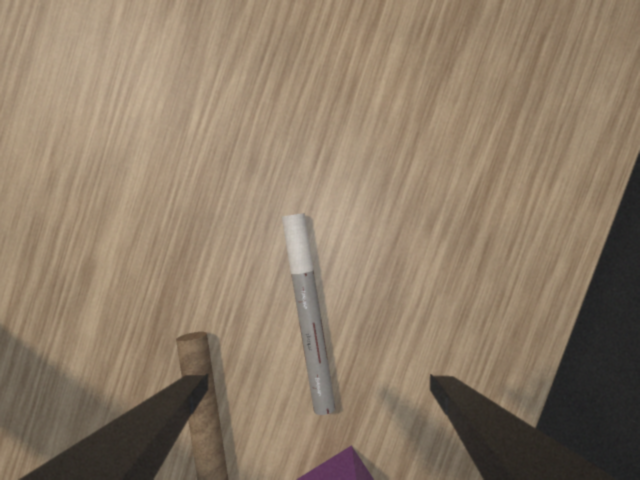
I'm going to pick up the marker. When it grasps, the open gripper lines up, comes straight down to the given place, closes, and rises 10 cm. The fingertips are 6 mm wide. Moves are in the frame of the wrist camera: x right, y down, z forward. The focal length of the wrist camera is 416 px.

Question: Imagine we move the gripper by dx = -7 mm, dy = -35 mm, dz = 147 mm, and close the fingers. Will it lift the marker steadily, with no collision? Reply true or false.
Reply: true
